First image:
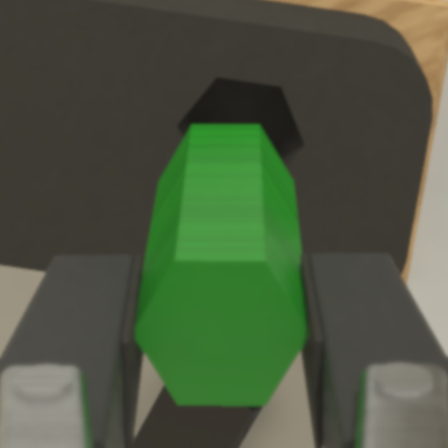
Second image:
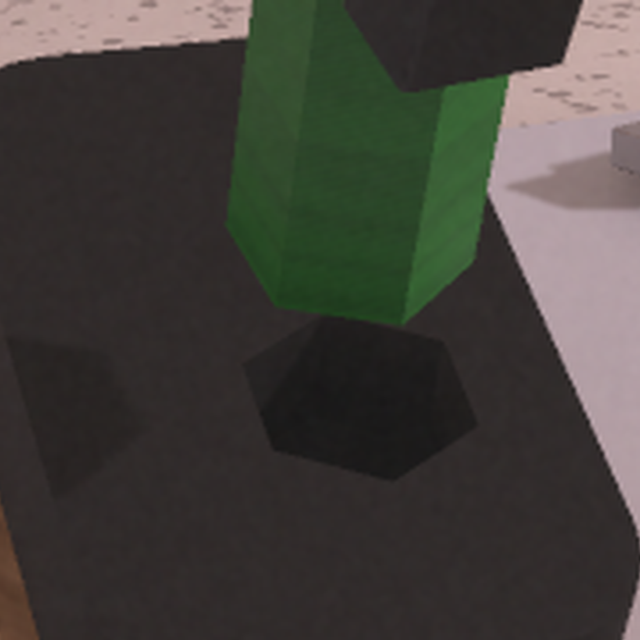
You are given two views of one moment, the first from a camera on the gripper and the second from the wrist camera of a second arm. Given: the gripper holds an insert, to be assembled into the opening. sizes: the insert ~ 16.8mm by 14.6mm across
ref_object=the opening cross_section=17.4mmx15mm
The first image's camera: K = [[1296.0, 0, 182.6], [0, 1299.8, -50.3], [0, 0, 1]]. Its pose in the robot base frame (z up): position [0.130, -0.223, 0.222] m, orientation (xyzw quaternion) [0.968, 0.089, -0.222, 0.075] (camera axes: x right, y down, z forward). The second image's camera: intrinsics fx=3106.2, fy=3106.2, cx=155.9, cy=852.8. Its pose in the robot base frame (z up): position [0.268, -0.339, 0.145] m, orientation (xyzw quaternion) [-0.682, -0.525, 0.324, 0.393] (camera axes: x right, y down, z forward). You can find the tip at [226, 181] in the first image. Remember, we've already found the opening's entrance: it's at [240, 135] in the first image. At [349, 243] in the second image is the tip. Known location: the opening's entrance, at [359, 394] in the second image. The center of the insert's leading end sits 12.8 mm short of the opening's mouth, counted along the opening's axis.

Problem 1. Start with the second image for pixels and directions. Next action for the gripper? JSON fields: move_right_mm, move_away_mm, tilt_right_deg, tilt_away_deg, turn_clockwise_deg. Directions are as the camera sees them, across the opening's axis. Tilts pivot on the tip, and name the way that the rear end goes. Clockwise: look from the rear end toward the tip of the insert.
{"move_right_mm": 2.4, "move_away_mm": -0.7, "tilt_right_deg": 0, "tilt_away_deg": 0, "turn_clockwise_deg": 9}
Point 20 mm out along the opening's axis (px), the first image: [240, 189]
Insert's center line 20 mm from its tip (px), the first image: [223, 245]
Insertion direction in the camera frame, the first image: [0.04, -0.18, 0.98]
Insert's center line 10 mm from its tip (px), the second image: [367, 125]
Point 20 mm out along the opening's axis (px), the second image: [397, 171]
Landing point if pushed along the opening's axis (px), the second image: [327, 382]
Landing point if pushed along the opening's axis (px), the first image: [227, 147]
